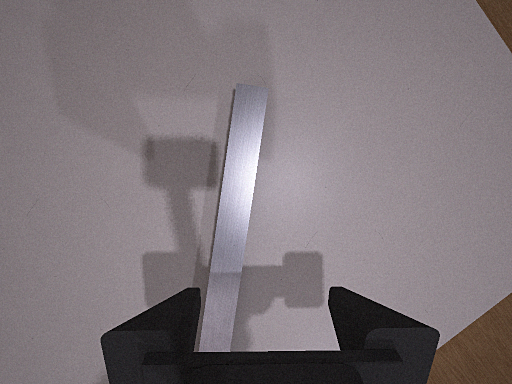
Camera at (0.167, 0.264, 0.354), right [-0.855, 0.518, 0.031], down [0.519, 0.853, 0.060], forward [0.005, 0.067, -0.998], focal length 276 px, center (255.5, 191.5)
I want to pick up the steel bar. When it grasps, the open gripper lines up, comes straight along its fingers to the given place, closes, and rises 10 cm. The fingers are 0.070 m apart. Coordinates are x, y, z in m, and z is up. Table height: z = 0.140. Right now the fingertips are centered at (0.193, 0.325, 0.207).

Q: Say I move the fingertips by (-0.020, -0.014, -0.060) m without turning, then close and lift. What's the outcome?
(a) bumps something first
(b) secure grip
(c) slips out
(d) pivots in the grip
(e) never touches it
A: a
